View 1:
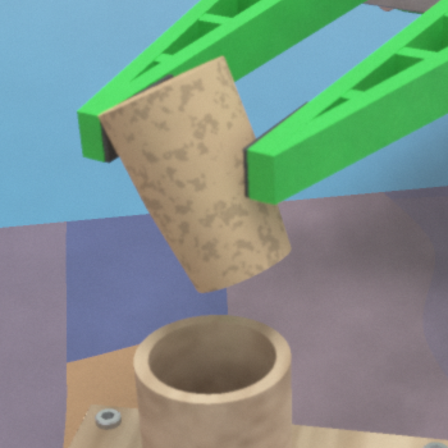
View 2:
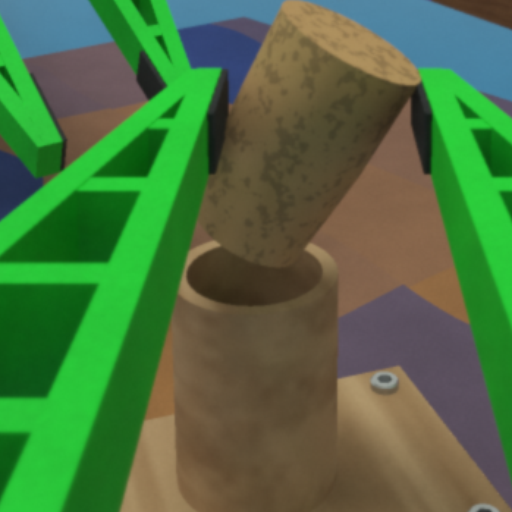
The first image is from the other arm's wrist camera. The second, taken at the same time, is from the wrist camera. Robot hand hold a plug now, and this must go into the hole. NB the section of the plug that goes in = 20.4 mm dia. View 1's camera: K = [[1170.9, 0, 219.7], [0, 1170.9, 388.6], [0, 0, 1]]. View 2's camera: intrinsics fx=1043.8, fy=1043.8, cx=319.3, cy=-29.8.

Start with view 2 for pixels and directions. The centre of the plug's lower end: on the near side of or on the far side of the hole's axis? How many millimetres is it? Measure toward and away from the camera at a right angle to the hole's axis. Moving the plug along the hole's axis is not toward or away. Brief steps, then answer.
View 2: tip at [246, 228], hole at [254, 271]
View 1: tip at [243, 269], hole at [212, 356]
Let g be the gap along the axis, d the offset away from view 2's camera, and s the offset to the right in view 2
s ≈ -1.2 mm
In view 2 it looks 5.9 mm out along the axis: 0.89 g + 0.46 d = 5.9
In view 1 it looks 13.9 mm out along the axis: 0.83 g - 0.48 d + 0.29 s = 13.9
Solving: g = 11.6 mm, d = -9.6 mm
Answer: Near side, 9.6 mm
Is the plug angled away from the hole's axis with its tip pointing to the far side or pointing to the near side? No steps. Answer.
Far side
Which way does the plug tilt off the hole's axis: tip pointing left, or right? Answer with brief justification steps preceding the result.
Tip at [246, 228]
30 mm back along its center line: [345, 51]
If it were straight, that would be at [242, 24]
The difference has a component of 102.2 px right
At about 7.3 px/mm, that's 102.2 / 7.3 = 14.0 mm
Its back end leans asin(14.0 / 30) = 28° that way, so its tip points left
Answer: Left
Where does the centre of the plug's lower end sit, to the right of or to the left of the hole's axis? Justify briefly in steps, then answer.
Tip at [246, 228], hole at [254, 271]
Gap along the axis ≈ 11.7 mm
Pushed straight in, it lands at [247, 303]
Its miss has a component of 7.8 px left
Scale that way ≈ 6.71 px/mm
Offset = 7.8 / 6.71 = 1.2 mm
Answer: Left
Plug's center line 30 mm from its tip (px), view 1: [165, 96]
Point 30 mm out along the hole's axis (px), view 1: [203, 189]
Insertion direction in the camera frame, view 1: [0.04, 0.81, 0.58]
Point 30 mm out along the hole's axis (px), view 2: [252, 84]
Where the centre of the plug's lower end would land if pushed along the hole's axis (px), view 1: [245, 329]
